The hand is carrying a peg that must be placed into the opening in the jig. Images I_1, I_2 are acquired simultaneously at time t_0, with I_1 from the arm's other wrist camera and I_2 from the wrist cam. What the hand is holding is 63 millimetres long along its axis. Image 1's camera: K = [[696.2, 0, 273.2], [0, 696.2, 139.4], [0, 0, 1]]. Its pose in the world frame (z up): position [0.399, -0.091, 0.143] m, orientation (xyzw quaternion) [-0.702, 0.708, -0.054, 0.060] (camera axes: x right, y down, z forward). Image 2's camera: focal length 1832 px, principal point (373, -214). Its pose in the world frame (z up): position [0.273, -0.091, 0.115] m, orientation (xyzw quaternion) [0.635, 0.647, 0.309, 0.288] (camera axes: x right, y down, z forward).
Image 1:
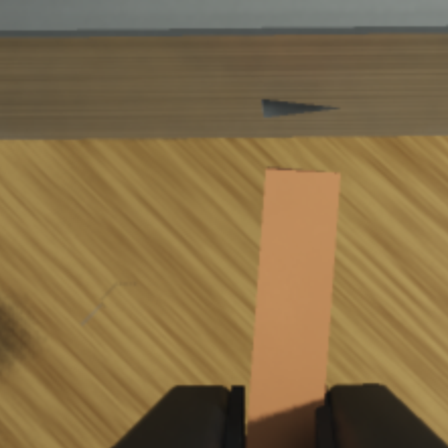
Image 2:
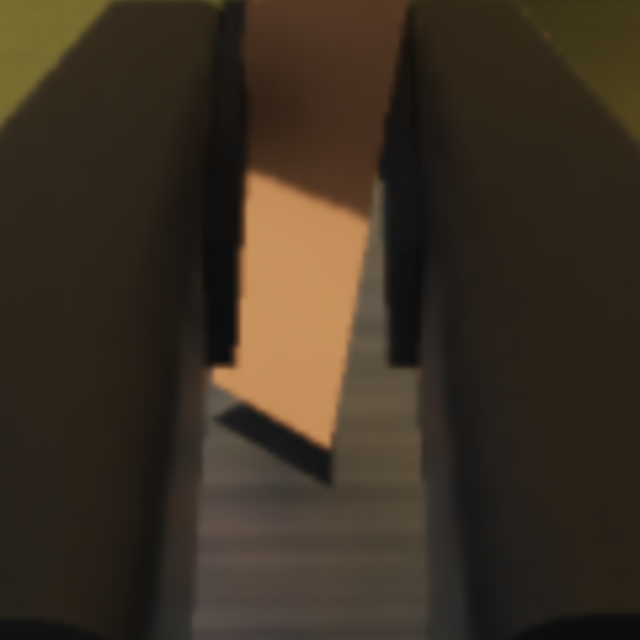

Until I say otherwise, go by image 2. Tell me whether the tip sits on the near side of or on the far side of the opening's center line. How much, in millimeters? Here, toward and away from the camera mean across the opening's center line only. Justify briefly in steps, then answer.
Image 2: tip at (290, 384), opening at (292, 418)
Image 1: tip at (291, 169), opening at (289, 108)
Let g be the gap along the axis, d the offset away from image 2's camera, and s the offset to the right in image 2
s ≈ -0.1 mm
In image 2 it looks 2.5 mm out along the axis: 0.36 g + 0.93 d = 2.5
In image 1 it looks 7.3 mm out along the axis: 0.98 g + 0.2 d = 7.3
Solving: g = 7.5 mm, d = -0.2 mm
So: Near side, 0.2 mm
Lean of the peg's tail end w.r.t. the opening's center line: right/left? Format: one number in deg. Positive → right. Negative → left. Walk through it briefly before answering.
Tip at (290, 384)
30 mm back along its center line: (324, 139)
If it were straight, that would be at (286, 199)
The difference has a component of 39.5 px right
At about 15.5 px/mm, that's 39.5 / 15.5 = 2.5 mm
Its tail end leans asin(2.5 / 30) = 5° that way, so its tip points left
So: +5
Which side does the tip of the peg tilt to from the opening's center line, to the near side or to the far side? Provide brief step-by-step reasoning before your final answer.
If it were straight, the peg would be seen about 22° from end-on
It's seen about 31° from end-on
Its tail end leans 31 - 22 = 9° to the far side, so its tip points to the near side
So: Near side
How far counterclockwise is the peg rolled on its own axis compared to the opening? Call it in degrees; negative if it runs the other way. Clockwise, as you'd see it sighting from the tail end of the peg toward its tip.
0
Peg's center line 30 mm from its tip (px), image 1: (273, 420)
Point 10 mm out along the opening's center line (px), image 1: (290, 190)
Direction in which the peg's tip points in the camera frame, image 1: [0.07, -1.00, 0.01]
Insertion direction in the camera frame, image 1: [-0.01, -0.99, 0.16]
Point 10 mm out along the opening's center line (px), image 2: (292, 368)
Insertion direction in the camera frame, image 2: [-0.03, 0.64, 0.77]
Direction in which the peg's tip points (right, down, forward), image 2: [-0.11, 0.75, 0.66]
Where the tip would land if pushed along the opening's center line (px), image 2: (291, 421)
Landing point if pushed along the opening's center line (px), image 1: (290, 108)
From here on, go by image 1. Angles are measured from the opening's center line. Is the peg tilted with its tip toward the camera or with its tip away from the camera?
It's tilted 9° with its tip toward the camera.
